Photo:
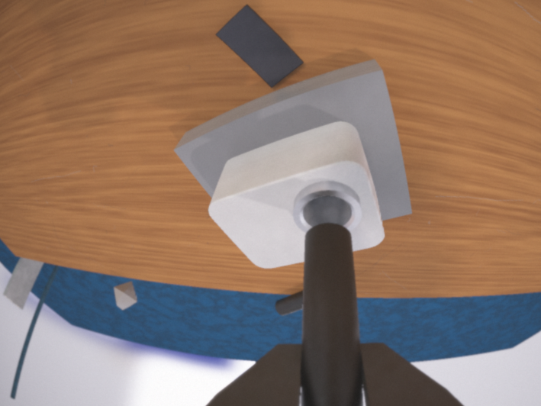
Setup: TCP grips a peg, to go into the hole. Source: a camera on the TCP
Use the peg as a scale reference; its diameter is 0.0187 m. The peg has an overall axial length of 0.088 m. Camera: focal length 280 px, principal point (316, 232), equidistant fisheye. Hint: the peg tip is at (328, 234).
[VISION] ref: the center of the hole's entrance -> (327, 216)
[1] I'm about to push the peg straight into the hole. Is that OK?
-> Yes. It's lined up and straight, so push it straight in.
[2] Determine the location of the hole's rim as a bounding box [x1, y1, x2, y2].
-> [302, 197, 351, 232]
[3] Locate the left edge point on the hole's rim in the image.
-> (302, 216)
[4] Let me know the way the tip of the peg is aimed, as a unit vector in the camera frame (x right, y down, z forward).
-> [0.00, -0.78, 0.62]
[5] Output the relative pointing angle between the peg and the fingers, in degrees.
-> 28
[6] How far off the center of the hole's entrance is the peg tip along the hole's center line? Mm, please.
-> 10.5 mm
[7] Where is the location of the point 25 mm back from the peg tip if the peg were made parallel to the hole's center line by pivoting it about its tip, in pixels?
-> (329, 289)
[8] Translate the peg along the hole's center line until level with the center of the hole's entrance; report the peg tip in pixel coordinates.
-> (327, 215)
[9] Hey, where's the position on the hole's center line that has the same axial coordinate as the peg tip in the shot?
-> (328, 235)
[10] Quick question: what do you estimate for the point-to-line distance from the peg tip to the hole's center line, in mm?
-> 0.1
